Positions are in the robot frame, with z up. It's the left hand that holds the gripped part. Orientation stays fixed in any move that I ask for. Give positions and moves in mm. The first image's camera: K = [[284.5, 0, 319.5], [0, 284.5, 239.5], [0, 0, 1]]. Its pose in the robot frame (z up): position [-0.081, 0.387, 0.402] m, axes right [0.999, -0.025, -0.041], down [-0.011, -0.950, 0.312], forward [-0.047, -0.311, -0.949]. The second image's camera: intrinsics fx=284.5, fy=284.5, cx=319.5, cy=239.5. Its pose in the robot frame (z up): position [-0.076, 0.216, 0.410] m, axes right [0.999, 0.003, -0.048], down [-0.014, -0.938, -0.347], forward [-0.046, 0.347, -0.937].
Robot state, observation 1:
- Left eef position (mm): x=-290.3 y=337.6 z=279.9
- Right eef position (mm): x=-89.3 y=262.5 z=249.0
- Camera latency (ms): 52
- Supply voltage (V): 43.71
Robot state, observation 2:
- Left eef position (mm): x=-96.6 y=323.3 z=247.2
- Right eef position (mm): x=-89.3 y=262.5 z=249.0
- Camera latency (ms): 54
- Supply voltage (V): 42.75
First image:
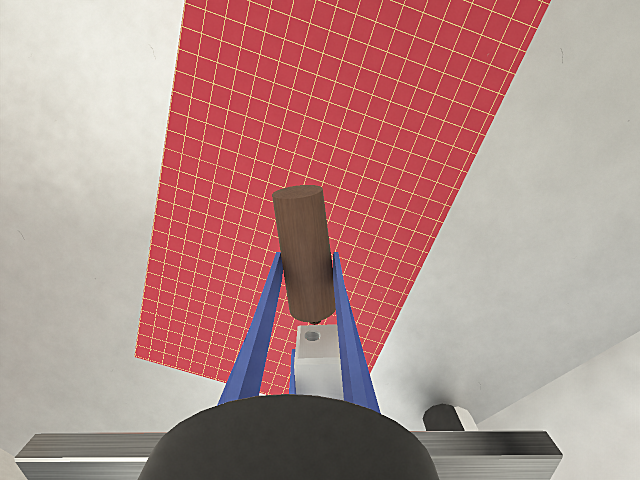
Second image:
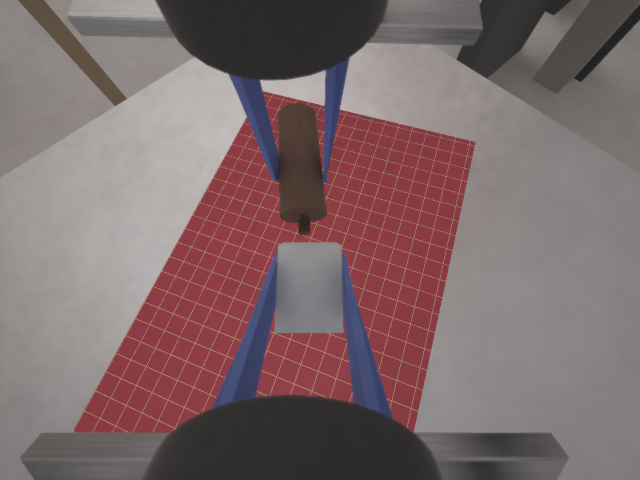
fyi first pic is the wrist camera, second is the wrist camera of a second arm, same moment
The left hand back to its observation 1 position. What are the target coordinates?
x=-290.3 y=337.6 z=279.9

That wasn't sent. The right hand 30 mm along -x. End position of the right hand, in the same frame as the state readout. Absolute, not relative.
x=-119.3 y=262.5 z=249.0

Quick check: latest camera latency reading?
54 ms
